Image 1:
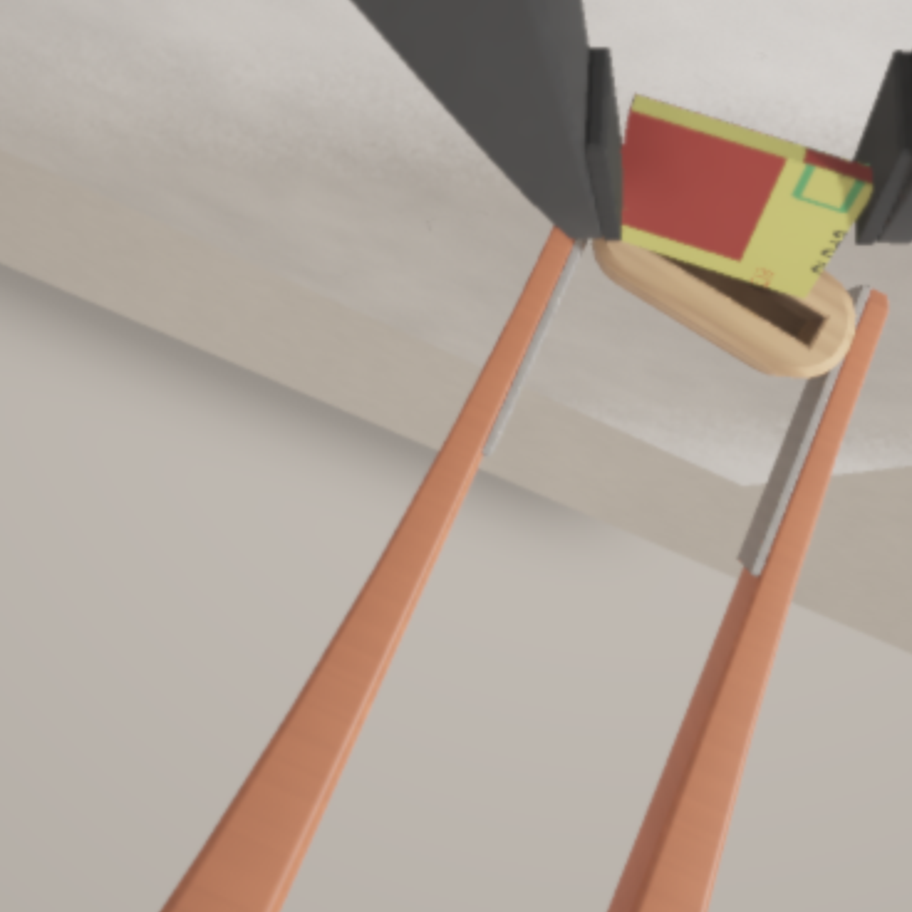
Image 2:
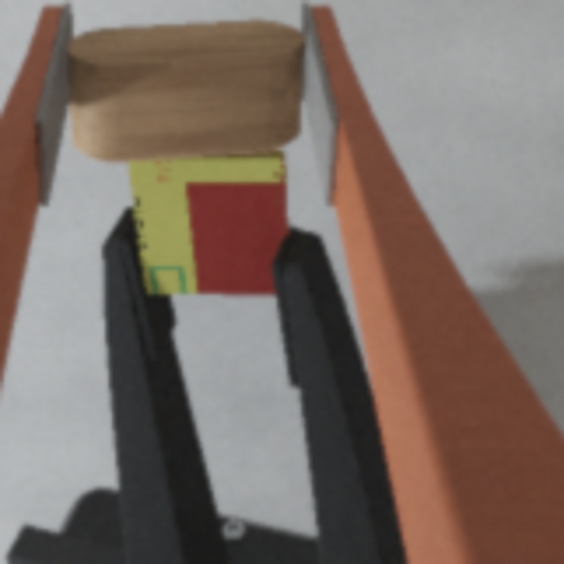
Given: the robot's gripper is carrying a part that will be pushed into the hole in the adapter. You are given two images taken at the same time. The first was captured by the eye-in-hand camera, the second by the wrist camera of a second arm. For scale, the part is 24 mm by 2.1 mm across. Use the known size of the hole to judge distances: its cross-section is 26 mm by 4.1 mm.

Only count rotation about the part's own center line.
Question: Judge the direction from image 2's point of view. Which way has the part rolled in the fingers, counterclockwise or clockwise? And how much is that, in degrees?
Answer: counterclockwise, 15 degrees
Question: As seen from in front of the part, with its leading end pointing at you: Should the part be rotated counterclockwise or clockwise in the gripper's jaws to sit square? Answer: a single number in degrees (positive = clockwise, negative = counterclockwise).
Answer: 15
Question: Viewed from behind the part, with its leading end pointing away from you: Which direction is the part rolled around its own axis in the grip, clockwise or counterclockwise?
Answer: clockwise
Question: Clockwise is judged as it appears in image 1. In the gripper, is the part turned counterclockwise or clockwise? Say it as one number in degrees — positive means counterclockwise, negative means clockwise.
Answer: -15
